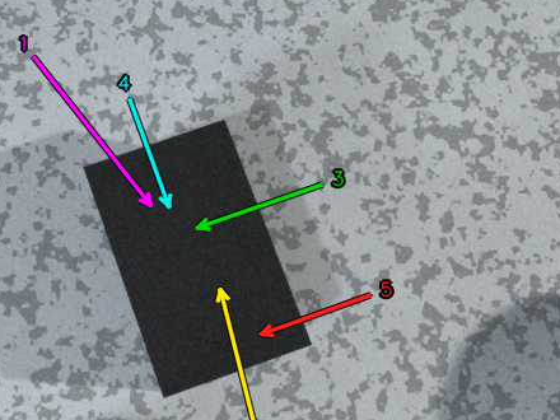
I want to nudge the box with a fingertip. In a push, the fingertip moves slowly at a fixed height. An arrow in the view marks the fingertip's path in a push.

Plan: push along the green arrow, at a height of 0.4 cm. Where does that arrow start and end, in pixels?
From (321, 184) to (197, 227)

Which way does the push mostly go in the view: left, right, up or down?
left

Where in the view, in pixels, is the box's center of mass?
(191, 264)

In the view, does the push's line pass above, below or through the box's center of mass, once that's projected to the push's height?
Above it

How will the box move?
It slides, and turns counterclockwise by about 25° (seen from above).
